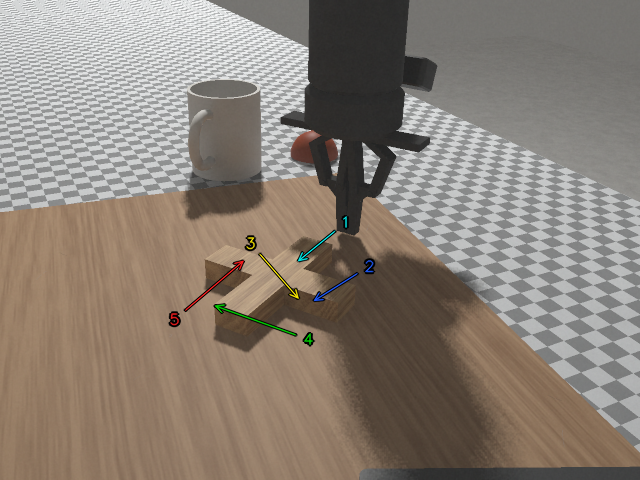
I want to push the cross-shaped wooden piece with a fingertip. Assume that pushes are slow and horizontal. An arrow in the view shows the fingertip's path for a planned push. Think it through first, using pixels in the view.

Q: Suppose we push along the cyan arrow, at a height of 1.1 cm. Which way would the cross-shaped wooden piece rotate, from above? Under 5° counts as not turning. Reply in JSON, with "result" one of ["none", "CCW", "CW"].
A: Center of mass: (278, 281)
Path: (334, 231) to (298, 260)
The line of the push goes through the center of mass.
That leaves almost no lever to turn it.
Answer: {"result": "none"}
